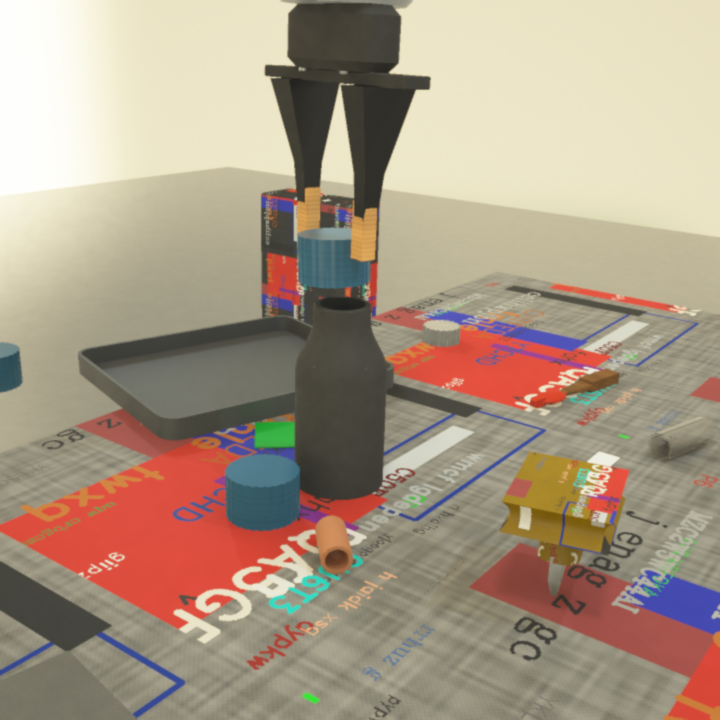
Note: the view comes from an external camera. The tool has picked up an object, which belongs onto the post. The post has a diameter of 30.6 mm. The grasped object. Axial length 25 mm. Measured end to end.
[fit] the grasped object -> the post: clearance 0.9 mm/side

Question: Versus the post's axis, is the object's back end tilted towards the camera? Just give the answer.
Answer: No
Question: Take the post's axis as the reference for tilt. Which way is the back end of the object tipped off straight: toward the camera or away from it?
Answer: The back end is tipped away from the camera.
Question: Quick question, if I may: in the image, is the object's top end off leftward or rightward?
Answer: It is off 2° leftward.
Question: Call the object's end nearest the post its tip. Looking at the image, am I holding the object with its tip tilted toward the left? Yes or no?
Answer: No
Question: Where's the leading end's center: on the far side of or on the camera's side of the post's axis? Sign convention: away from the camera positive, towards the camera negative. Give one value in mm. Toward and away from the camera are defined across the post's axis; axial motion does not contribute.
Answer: +5.8
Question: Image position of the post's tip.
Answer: [342, 303]
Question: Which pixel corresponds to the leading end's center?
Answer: [334, 280]
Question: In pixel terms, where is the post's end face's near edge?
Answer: [342, 311]
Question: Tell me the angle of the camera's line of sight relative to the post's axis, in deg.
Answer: 74
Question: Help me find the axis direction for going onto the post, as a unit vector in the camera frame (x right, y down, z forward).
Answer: [-0.03, 0.94, 0.34]
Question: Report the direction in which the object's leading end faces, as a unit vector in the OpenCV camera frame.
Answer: [0.00, 0.95, 0.31]
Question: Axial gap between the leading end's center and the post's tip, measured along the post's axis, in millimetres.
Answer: 11.1 mm
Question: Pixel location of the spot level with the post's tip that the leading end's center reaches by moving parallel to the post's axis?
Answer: [333, 300]
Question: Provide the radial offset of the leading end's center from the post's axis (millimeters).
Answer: 7.4
